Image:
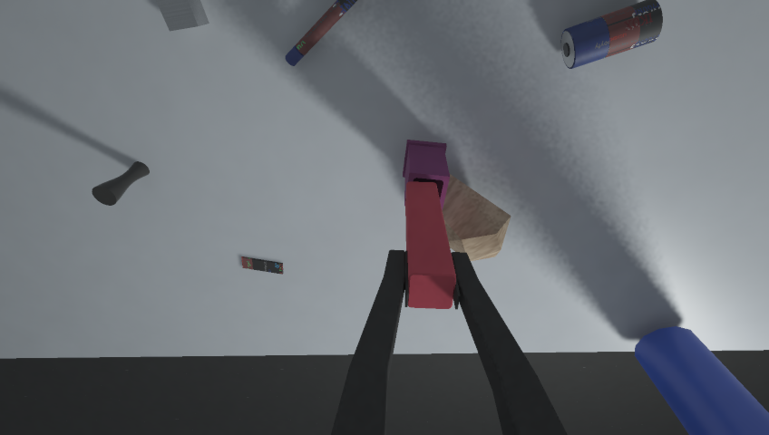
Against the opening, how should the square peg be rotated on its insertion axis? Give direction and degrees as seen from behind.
Clockwise 5°
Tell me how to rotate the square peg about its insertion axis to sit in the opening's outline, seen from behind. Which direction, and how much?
Clockwise, 5 degrees
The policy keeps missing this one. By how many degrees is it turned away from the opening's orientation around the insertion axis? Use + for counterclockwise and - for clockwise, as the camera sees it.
5°
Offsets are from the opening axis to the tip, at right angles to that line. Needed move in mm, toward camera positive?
1.6 mm
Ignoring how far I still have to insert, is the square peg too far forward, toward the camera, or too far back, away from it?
It's too far back.
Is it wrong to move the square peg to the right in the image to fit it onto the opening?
No
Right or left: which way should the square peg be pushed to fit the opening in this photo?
It should be pushed to the right.
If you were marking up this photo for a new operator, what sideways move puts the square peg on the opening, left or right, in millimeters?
Right, 4.5 mm
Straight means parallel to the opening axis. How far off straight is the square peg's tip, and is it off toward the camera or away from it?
6°, away from the camera
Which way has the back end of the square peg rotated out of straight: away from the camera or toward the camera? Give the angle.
Toward the camera, 6°
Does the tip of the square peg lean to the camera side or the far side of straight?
It leans to the far side, by 6°.
